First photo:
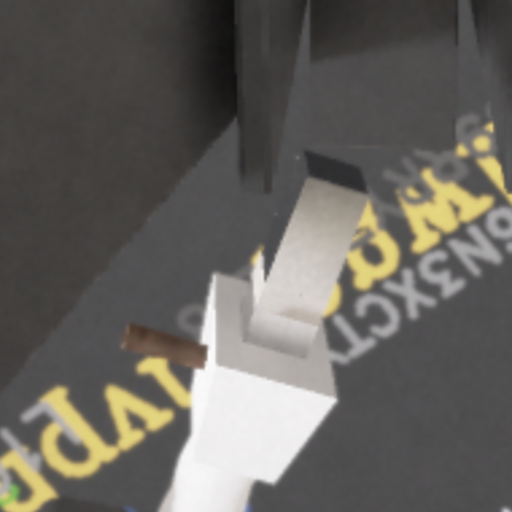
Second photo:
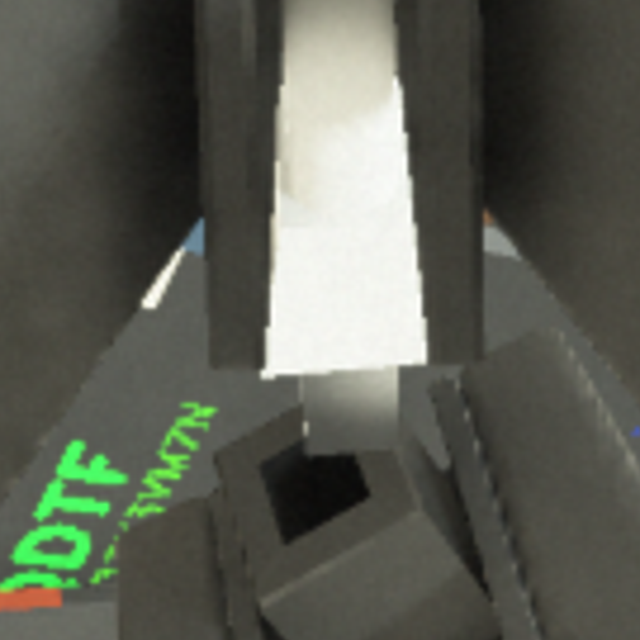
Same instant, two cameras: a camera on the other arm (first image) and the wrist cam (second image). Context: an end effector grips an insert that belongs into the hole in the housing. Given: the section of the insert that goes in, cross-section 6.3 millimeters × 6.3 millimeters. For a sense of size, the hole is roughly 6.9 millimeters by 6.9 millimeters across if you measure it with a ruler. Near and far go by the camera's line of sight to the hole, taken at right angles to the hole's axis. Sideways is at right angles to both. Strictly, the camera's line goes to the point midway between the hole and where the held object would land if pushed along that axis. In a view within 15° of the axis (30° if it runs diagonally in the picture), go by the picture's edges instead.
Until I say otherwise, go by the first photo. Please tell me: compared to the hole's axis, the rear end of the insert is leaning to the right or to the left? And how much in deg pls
left, 21.1°
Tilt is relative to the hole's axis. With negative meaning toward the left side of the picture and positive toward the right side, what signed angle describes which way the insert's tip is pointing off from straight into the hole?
+21.1°
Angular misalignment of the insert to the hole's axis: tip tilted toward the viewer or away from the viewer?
away
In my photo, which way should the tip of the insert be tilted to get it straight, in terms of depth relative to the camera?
Toward the camera
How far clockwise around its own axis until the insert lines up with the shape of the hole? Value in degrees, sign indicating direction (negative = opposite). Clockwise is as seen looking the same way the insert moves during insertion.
-13.6
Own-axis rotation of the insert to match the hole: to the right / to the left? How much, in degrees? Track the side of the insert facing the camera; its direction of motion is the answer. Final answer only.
left, 13.6°
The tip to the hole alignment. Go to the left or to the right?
right
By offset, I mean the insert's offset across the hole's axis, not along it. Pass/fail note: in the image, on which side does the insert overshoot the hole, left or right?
Left
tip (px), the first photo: (335, 171)
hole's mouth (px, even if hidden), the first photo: (386, 123)
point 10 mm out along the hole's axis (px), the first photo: (386, 224)
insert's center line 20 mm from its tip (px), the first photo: (259, 363)
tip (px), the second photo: (348, 413)
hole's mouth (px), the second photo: (313, 480)
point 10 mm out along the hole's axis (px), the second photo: (256, 408)
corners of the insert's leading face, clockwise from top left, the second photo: (299, 377), (389, 369), (399, 450), (306, 458)
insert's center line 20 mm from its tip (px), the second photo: (343, 227)
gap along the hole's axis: 4.8 mm
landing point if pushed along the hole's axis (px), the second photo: (374, 448)
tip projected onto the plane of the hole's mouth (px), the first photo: (335, 121)
